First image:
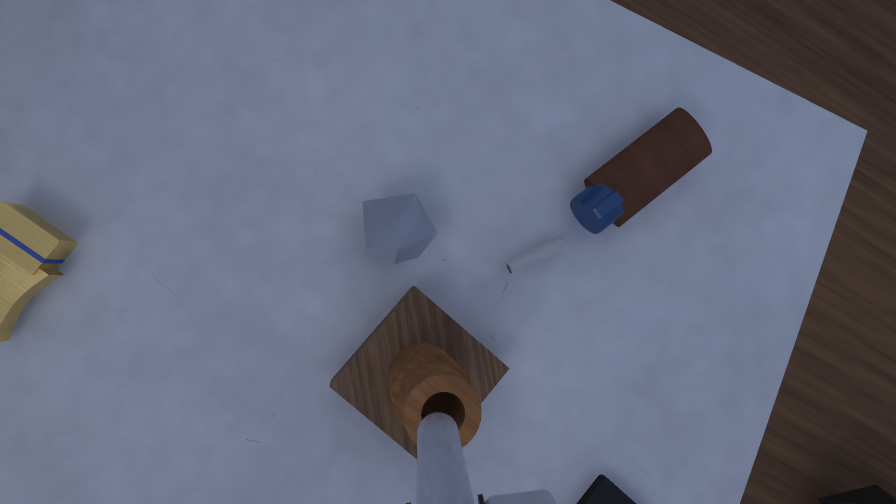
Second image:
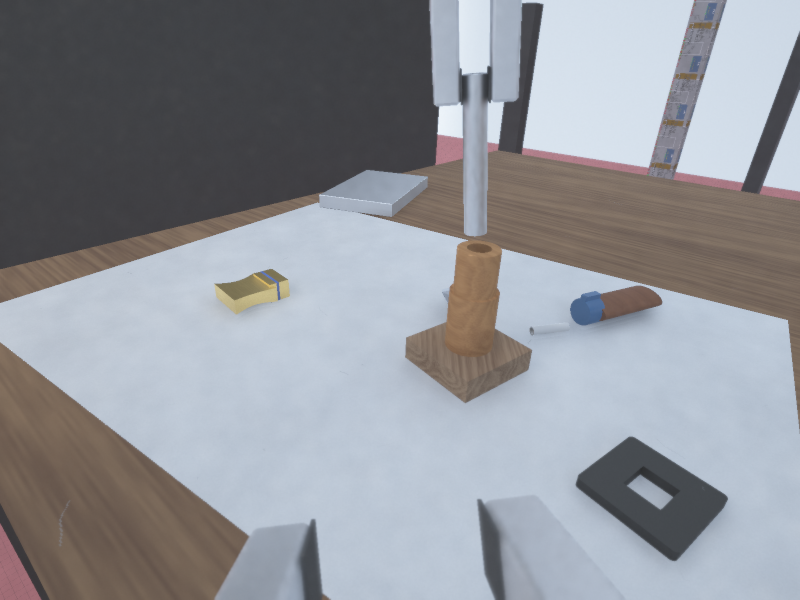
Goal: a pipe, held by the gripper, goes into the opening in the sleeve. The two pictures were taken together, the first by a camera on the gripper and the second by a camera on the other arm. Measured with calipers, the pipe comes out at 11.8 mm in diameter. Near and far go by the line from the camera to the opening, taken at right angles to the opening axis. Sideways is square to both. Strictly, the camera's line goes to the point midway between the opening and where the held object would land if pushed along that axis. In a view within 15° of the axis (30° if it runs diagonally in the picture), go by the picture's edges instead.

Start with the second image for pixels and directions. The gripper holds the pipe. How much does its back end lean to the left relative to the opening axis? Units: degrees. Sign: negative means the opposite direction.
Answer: 6
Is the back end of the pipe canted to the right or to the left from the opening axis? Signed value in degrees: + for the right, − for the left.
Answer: -6
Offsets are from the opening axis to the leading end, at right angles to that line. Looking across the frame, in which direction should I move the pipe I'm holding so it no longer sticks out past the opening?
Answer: To the right.
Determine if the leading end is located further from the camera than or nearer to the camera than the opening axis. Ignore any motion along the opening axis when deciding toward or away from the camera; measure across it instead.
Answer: nearer
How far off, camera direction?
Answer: 2.8 mm too close to the camera.
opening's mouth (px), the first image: [443, 414]
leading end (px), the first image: [437, 432]
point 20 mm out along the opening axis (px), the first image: [454, 432]
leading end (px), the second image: [475, 232]
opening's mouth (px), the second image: [479, 248]
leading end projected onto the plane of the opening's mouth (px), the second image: [473, 249]
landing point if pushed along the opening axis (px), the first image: [433, 424]
